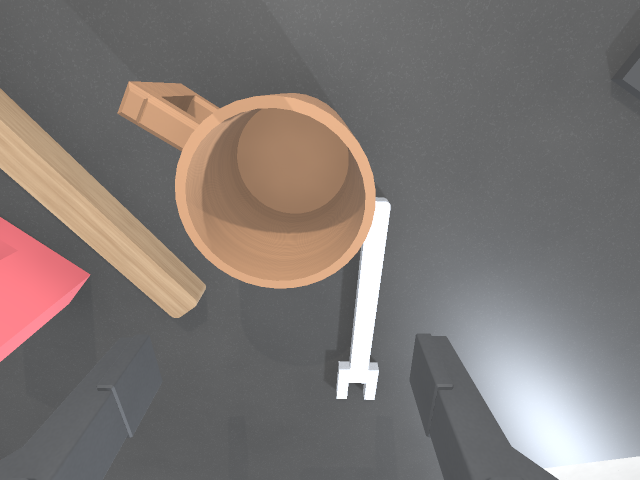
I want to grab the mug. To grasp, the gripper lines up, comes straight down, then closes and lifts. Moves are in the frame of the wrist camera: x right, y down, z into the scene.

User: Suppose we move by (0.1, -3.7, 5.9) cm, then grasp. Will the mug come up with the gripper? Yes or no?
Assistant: No

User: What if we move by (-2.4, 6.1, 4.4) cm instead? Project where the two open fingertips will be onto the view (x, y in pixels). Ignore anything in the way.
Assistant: (151, 457) and (331, 456)

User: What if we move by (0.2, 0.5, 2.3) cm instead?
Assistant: (189, 351) and (399, 350)
